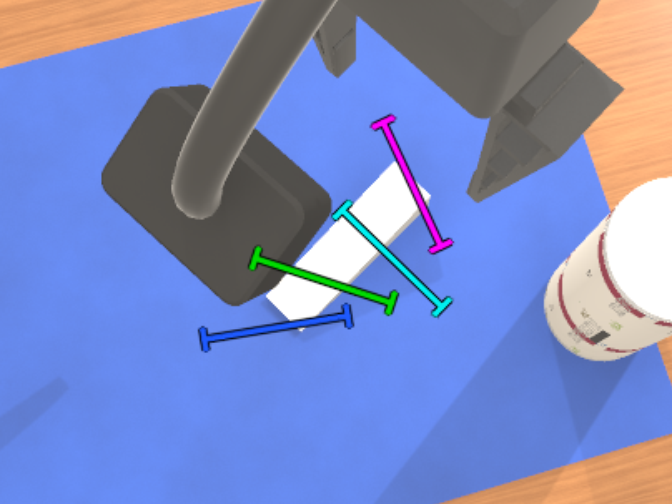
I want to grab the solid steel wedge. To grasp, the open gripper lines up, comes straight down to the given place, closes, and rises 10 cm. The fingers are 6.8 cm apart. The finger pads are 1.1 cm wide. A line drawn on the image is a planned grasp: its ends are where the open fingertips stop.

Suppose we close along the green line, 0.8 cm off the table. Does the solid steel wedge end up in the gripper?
No
